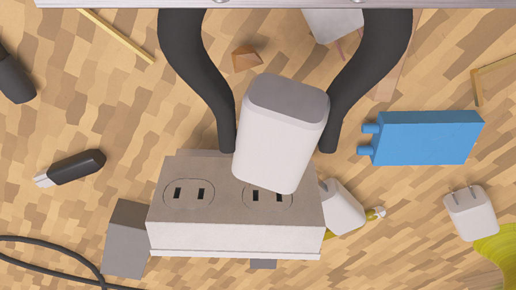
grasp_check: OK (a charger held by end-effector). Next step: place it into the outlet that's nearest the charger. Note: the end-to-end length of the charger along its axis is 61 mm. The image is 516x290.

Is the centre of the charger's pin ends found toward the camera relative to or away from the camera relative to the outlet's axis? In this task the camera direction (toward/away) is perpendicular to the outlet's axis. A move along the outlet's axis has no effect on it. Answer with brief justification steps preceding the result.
Tip at (260, 189), outlet at (267, 195)
Gap along the axis ≈ 17.0 mm
Pushed straight in, it lands at (259, 211)
Its miss has a component of 16.4 px toward the camera
Scale that way ≈ 1.48 px/mm
Offset = 16.4 / 1.48 = 11.1 mm
Answer: toward
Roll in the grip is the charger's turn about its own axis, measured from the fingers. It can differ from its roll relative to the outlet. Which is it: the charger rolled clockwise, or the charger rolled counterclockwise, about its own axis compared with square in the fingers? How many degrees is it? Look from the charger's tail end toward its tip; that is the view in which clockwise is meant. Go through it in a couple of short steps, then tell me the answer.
Across its tip, its midline runs from (247, 184) to (274, 194)
Square in the fingers, that would run from (246, 187) to (275, 190)
So it's rolled about 17° clockwise
Answer: clockwise, 17°
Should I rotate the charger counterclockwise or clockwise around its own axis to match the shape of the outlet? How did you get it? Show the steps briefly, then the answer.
Across its tip, its midline runs from (247, 184) to (274, 194)
Matched to the outlet, that would run from (246, 187) to (275, 190)
So it's rolled about 16° clockwise
Answer: counterclockwise
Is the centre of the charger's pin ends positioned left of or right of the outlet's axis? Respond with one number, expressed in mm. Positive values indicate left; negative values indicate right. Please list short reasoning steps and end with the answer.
Tip at (260, 189), outlet at (267, 195)
Gap along the axis ≈ 17.0 mm
Pushed straight in, it lands at (259, 211)
Its miss has a component of 6.9 px left
Scale that way ≈ 1.9 px/mm
Offset = 6.9 / 1.9 = 3.6 mm
Answer: 3.6
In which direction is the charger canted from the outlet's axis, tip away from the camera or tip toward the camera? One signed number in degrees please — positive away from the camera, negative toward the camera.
10
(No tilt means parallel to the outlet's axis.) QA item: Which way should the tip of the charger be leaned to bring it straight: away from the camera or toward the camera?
The tip should be leaned 10° toward the camera.
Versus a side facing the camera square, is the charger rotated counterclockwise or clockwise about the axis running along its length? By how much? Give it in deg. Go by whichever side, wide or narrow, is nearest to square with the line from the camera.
clockwise, 2°
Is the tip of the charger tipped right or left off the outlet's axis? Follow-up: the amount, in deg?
left, 7°
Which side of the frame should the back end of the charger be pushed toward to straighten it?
Left
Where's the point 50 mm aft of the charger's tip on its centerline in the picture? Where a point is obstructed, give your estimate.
(282, 118)
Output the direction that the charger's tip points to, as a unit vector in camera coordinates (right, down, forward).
[-0.15, 0.62, 0.77]
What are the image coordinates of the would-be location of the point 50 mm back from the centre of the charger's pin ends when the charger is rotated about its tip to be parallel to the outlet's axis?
(268, 102)
